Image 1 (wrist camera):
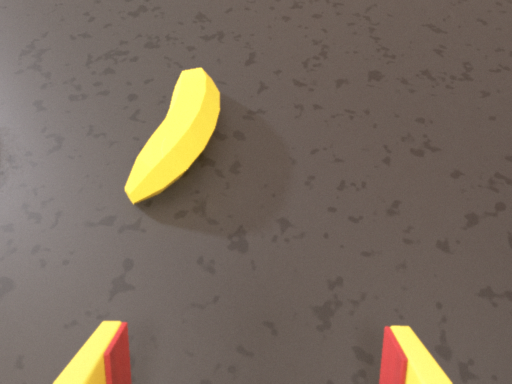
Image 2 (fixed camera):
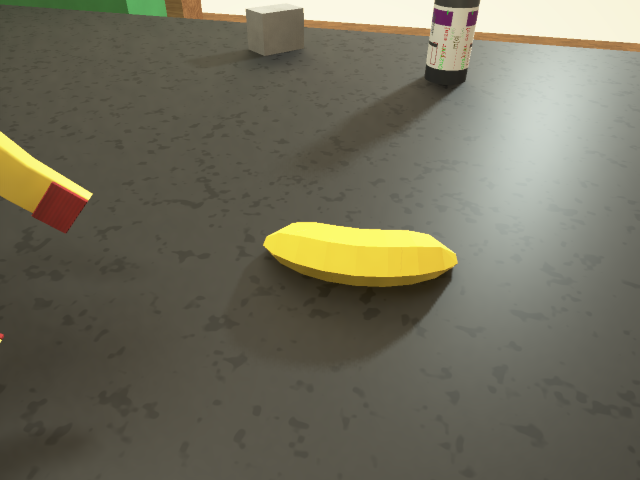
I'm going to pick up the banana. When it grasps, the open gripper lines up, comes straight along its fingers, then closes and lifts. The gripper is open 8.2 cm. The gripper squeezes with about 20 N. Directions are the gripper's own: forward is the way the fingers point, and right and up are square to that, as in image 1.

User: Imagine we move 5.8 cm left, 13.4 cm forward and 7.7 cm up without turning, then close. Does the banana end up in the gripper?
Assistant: Yes.

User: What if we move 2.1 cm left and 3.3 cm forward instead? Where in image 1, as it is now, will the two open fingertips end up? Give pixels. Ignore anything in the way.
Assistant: (103, 302) and (305, 305)
